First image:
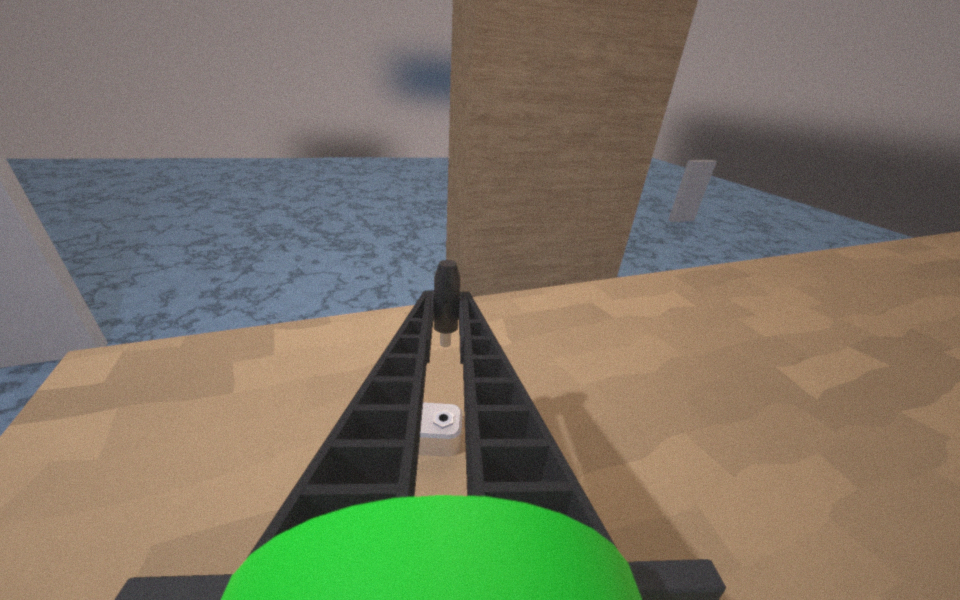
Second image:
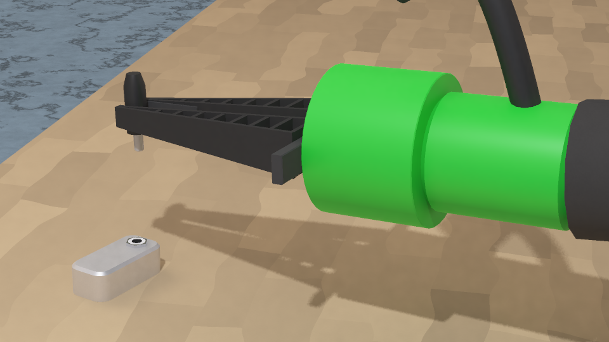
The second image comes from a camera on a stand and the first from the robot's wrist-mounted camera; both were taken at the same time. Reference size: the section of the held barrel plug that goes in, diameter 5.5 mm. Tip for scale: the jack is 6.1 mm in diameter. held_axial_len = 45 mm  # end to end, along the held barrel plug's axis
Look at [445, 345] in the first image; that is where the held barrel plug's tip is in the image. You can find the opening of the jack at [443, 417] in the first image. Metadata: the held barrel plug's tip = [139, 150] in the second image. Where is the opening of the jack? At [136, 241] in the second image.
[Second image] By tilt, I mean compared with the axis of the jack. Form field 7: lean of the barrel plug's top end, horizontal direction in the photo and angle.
Left, 3°
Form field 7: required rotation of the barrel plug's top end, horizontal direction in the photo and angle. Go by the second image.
Right, 3°
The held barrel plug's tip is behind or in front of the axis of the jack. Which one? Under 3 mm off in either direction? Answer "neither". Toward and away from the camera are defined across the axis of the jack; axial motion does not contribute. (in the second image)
neither
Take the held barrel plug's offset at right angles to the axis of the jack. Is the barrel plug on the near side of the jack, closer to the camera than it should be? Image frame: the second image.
Yes
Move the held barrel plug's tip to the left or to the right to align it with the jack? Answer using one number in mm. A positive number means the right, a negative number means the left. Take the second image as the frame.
-2.5
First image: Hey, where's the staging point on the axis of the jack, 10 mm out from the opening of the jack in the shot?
[443, 405]
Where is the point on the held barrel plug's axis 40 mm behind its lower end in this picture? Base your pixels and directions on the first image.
[447, 273]
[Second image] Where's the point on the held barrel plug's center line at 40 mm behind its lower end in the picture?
[134, 81]
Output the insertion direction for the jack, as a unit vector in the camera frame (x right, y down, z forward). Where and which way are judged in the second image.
[-0.03, 0.94, 0.34]
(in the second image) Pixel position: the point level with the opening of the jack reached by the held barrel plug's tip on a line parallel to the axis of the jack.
[141, 242]
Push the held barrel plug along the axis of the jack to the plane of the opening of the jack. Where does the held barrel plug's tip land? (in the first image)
[443, 422]
